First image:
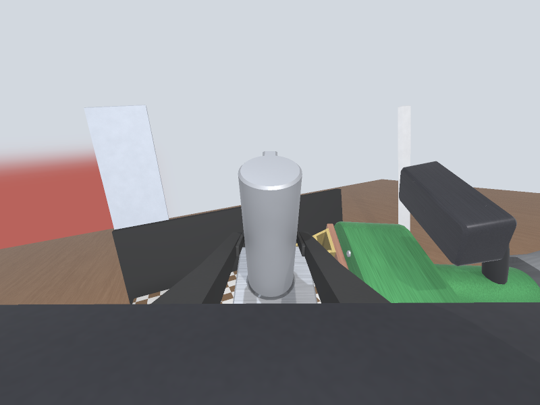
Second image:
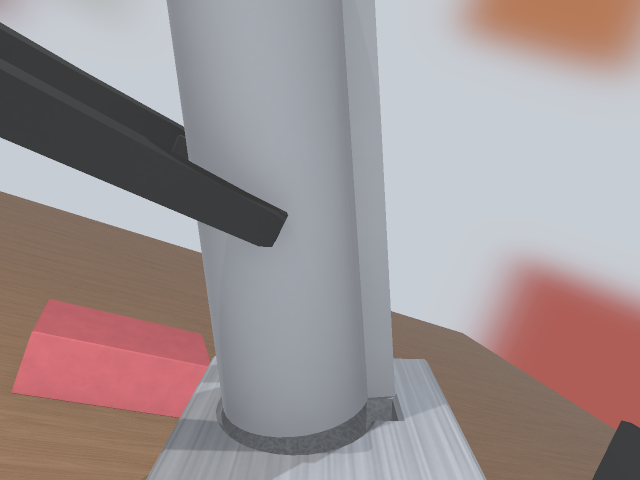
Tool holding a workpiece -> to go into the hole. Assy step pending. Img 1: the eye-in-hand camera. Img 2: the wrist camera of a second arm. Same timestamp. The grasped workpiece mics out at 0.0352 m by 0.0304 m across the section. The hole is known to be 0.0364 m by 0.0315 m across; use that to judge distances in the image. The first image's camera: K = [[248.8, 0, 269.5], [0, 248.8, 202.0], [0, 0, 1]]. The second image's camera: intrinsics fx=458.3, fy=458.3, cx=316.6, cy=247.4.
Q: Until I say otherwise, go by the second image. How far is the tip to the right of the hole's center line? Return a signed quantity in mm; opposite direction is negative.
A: 0
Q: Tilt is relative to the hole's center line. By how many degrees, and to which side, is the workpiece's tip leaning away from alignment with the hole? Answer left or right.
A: 5 degrees, right
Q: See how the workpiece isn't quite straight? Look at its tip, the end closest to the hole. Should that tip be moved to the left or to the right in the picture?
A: Left
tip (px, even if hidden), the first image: (270, 277)
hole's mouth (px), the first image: (270, 278)
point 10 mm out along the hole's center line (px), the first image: (270, 268)
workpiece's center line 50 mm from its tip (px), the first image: (270, 224)
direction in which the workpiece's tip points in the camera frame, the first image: [0.00, 0.78, 0.62]
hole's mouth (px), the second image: (297, 404)
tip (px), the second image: (296, 397)
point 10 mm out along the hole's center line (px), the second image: (297, 359)
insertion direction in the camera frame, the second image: [-0.01, 0.98, 0.20]
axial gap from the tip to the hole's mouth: 1 mm
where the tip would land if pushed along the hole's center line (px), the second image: (296, 404)
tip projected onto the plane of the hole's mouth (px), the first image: (270, 279)
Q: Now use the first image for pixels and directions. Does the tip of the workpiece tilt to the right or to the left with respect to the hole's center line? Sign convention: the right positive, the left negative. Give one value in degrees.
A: -1
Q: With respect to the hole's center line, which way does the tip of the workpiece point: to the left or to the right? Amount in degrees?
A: left, 1°
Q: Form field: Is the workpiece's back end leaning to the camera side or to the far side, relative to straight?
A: The back end leans 5° to the camera side.
